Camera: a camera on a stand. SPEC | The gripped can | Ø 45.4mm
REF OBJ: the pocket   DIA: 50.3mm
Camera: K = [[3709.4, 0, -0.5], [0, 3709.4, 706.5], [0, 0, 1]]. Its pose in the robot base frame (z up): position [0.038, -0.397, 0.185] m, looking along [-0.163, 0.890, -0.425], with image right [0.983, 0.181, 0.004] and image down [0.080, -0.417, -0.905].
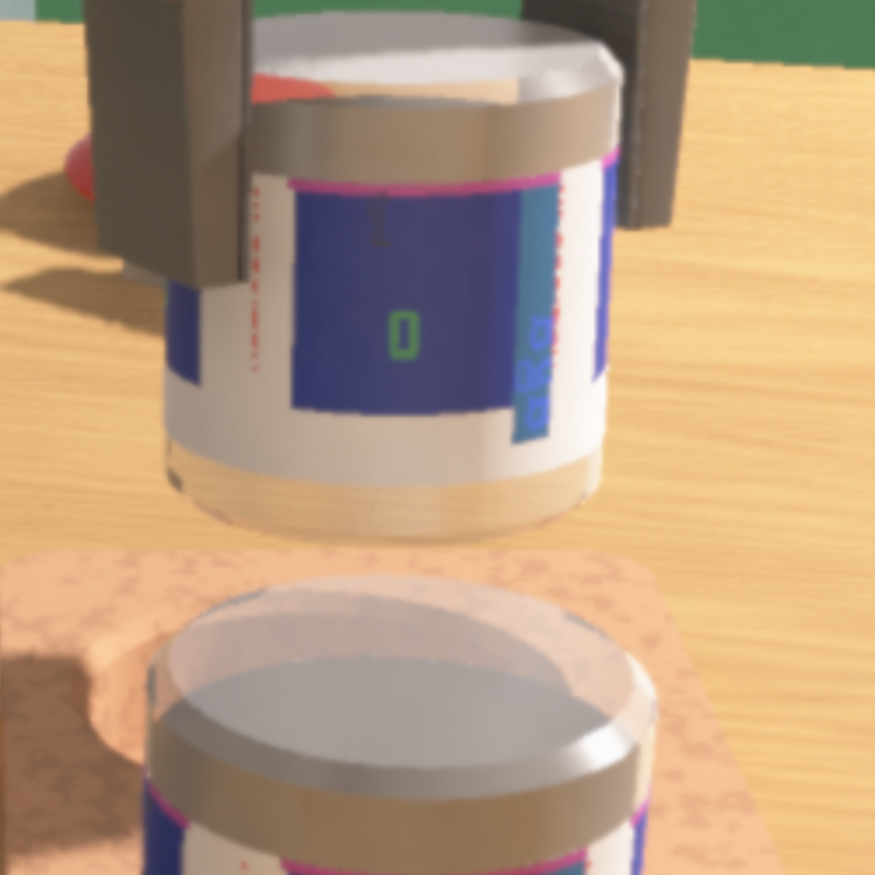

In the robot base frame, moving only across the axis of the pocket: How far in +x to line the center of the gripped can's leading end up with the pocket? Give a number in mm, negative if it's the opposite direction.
-5.3
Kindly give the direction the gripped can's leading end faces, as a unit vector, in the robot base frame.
[0.03, -0.09, -1.00]
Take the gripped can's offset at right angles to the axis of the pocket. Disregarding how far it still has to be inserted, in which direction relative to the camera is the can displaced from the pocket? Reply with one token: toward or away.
toward
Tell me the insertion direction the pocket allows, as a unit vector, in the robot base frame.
[0.00, 0.00, -1.00]
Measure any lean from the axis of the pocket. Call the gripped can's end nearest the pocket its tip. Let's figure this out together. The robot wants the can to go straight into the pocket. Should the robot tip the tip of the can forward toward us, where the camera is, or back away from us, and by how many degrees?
Back away from us, 5 degrees.
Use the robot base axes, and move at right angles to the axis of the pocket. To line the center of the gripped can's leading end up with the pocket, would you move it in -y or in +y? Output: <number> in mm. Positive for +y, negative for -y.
0.9
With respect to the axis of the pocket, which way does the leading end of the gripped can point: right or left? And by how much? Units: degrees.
1° right
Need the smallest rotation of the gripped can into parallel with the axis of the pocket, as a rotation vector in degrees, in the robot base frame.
[5, 2, 0]
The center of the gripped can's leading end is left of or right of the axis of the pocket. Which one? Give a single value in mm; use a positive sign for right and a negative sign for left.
5.2
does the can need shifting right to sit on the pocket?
no
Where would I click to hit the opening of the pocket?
[321, 690]
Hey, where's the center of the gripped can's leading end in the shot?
[379, 488]
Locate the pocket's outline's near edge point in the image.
[314, 793]
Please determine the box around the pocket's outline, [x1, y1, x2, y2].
[89, 598, 555, 792]
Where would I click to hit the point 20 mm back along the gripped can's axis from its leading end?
[385, 301]
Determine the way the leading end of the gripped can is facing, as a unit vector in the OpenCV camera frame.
[0.01, 0.94, 0.34]
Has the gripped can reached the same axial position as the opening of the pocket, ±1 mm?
No
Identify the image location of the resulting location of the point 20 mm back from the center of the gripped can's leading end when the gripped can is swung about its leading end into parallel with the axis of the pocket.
[389, 306]
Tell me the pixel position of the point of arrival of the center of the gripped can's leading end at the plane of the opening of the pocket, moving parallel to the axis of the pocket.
[369, 697]
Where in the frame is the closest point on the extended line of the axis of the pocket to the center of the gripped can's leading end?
[330, 481]
